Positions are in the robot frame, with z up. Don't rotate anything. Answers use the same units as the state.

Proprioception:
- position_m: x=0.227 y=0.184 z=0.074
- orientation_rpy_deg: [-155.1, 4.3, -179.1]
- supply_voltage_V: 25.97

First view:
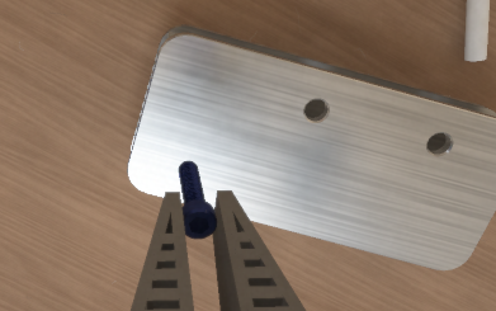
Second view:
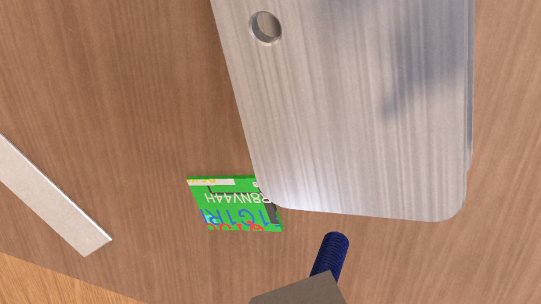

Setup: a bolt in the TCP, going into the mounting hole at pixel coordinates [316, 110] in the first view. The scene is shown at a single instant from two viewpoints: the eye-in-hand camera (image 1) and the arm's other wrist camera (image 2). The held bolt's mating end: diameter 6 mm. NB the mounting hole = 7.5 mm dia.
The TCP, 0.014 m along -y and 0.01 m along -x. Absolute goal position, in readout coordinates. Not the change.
x=0.217 y=0.170 z=0.074
